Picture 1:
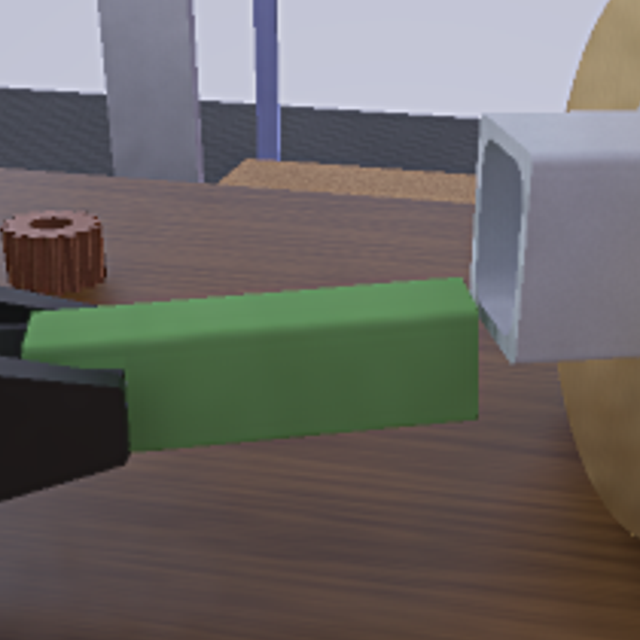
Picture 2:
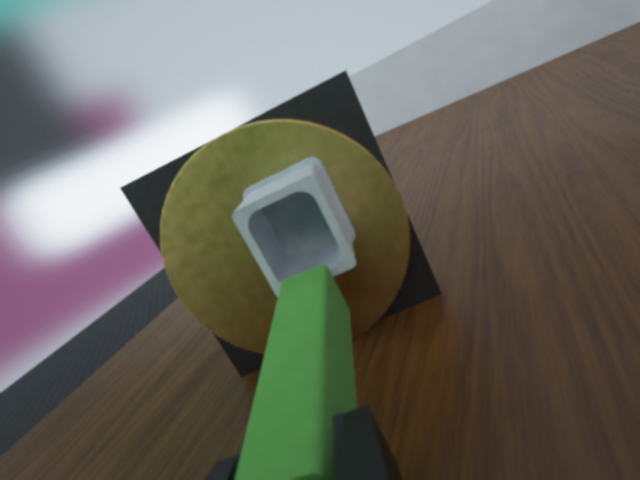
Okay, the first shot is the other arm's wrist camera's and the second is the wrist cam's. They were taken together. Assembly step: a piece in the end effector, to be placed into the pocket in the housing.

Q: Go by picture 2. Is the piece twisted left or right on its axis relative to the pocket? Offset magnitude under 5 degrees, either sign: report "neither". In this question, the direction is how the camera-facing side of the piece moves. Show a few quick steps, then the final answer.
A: Across its tip, its midline runs from [293, 306] to [339, 288]
Matched to the pocket, that would run from [293, 307] to [338, 288]
So it's rolled about 1° right
Answer: neither
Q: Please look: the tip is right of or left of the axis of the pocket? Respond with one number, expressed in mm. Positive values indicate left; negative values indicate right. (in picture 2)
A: -9.1
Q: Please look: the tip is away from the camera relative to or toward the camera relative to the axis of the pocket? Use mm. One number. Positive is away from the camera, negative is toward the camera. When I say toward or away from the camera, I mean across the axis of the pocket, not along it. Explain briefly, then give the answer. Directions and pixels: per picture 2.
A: Picture 2: tip at [316, 297], pocket at [295, 240]
Picture 1: tip at [468, 348], pocket at [497, 237]
Let g be the gap along the axis, d the offset away from picture 2's camera, and s the offset to the right in picture 2
s ≈ 9.1 mm
In picture 2 it looks 17.8 mm out along the axis: 0.32 g + 0.94 d - 0.1 s = 17.8
In picture 1 it looks 5.4 mm out along the axis: 0.96 g + 0.21 d - 0.18 s = 5.4
Solving: g = 3.2 mm, d = 18.8 mm
Answer: 18.8
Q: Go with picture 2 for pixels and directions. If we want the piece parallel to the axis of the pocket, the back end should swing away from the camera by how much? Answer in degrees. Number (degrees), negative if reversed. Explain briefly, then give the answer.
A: If it were straight, the piece would be seen about 27° from end-on
It's seen about 31° from end-on
Its back end leans 31 - 27 = 4° away from the camera, so its tip points toward the camera
Answer: -4
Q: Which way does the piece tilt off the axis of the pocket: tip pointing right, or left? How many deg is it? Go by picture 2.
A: 1 degree right
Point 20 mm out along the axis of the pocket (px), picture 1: [380, 241]
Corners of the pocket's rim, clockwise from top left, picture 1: [484, 132], [525, 168], [511, 345], [474, 294]
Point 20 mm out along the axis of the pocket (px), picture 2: [290, 262]
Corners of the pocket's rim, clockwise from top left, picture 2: [241, 217], [308, 185], [346, 261], [282, 290]
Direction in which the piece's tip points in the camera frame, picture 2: [0.03, -0.39, 0.92]
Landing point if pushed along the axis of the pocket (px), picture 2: [316, 293]
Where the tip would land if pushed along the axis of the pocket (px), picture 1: [485, 347]
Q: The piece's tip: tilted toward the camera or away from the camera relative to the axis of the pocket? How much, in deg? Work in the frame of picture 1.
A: 4 degrees toward
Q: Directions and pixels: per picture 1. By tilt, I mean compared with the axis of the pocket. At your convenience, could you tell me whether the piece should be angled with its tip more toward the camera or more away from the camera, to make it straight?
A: Away
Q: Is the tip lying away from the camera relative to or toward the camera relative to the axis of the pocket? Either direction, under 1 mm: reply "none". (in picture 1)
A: Away
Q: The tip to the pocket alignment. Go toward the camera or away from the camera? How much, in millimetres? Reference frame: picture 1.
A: 9.4 mm toward
